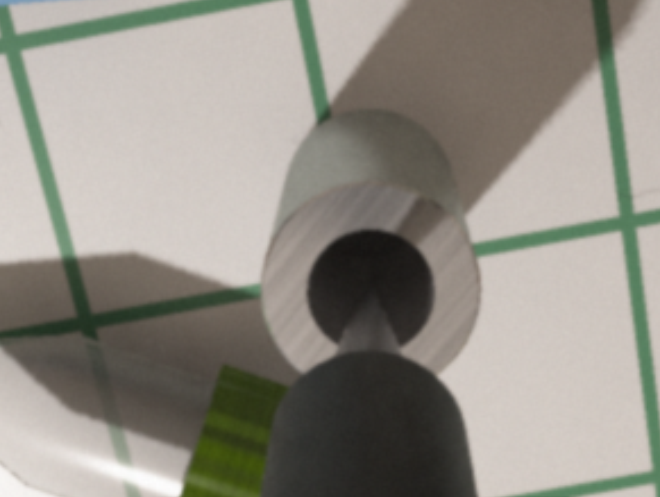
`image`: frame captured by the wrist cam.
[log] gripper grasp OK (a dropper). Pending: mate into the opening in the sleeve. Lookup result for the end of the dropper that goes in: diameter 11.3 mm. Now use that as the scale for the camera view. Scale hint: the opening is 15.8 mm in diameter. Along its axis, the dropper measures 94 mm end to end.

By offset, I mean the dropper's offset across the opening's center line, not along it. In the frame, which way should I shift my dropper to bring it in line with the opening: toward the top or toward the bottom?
bottom
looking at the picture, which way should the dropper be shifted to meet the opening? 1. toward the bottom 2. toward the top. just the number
1
